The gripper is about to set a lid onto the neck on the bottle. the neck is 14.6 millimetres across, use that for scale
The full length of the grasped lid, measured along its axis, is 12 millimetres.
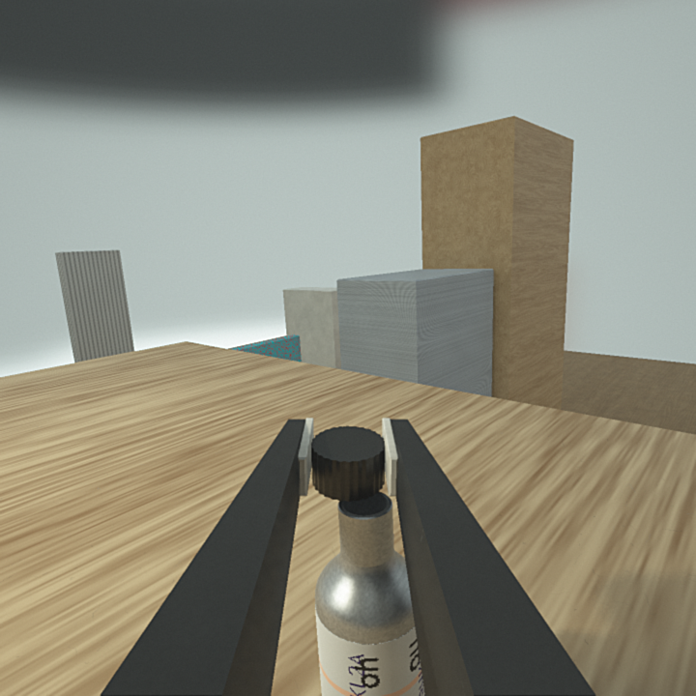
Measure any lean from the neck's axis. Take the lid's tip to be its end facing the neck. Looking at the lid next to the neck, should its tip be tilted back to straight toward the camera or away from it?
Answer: Its tip should be tilted back toward the camera.
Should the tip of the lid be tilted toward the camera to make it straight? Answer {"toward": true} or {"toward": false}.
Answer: {"toward": true}
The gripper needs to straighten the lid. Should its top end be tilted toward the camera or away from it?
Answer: away
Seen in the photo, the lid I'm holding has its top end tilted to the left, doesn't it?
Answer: No
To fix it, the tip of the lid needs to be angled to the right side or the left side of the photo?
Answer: It needs to be angled to the right side.
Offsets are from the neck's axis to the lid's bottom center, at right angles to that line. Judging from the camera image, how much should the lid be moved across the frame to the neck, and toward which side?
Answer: 4 mm toward the right
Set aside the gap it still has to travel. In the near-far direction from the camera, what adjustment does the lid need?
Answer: Move it nearer the camera.
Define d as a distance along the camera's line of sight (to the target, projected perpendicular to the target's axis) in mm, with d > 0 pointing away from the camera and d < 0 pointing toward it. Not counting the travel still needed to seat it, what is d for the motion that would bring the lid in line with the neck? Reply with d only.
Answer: -9
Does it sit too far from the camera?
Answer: Yes.
